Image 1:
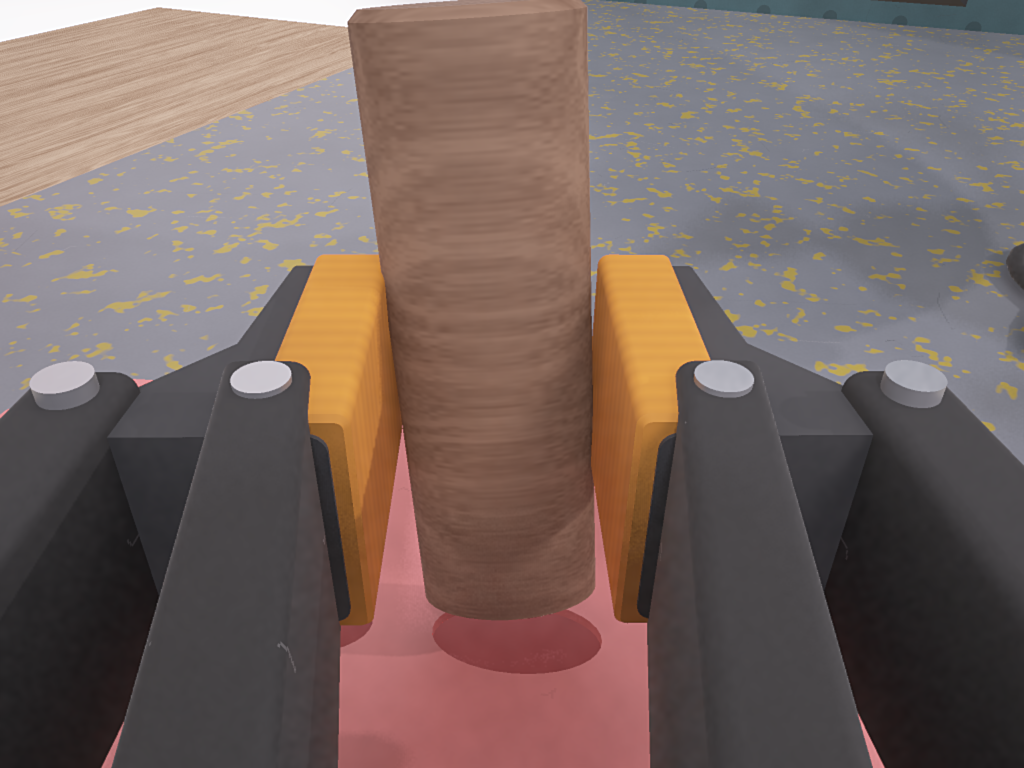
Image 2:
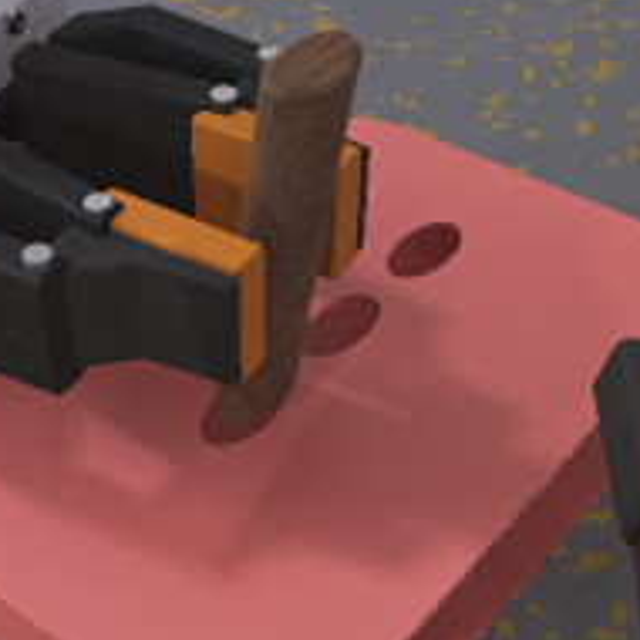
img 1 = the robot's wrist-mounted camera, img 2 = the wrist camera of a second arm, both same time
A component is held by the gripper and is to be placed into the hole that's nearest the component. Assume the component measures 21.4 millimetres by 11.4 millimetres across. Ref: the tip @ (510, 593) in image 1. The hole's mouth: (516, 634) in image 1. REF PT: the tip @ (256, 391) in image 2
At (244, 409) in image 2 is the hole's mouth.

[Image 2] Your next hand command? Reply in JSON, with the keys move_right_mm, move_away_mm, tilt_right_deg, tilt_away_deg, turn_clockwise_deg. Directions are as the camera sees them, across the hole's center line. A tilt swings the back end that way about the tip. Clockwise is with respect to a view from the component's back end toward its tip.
{"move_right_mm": -2.2, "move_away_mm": 0.6, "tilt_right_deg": -7, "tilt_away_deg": 0, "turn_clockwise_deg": 6}
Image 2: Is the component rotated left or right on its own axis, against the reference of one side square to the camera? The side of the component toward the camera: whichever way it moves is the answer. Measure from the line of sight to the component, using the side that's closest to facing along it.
Left
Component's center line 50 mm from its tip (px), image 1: (481, 201)
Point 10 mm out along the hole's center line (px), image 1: (517, 580)
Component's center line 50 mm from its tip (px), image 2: (295, 162)
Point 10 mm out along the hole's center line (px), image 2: (243, 370)
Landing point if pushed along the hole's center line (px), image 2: (256, 411)
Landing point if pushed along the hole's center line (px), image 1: (510, 621)
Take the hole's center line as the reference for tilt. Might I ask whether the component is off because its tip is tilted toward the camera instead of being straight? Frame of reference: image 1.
Yes
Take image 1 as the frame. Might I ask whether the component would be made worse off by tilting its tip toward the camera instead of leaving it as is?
Yes
